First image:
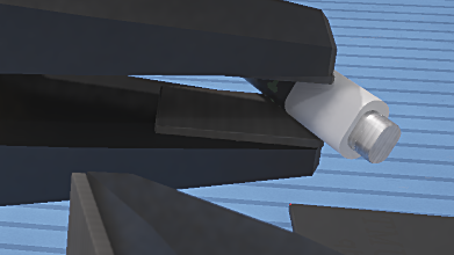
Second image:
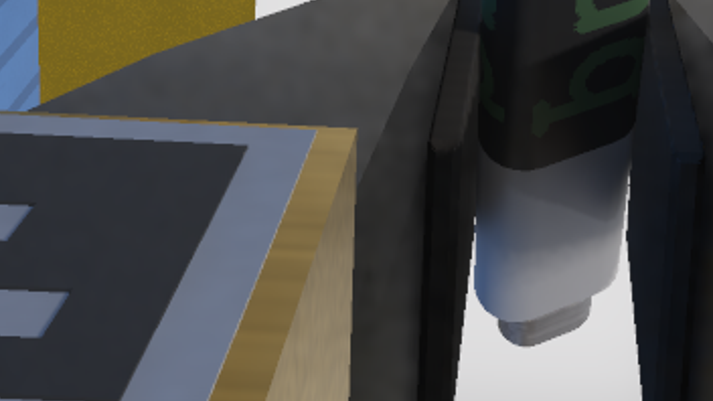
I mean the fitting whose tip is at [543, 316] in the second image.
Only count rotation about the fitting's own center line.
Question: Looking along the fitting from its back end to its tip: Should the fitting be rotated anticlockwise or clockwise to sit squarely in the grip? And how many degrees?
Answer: Clockwise, 28°
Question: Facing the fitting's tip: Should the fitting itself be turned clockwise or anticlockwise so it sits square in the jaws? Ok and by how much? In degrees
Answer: Anticlockwise, 28°
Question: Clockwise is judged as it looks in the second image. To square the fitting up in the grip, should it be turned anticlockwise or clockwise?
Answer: Clockwise
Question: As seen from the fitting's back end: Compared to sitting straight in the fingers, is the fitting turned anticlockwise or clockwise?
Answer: Anticlockwise
